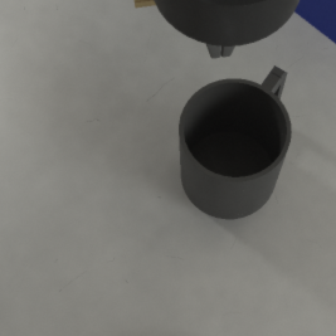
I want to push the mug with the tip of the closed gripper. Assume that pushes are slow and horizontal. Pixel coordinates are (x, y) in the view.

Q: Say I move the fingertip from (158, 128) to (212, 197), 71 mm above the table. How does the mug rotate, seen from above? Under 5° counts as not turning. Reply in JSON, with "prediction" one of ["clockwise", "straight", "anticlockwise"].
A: {"prediction": "anticlockwise"}

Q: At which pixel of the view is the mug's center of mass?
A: (234, 150)
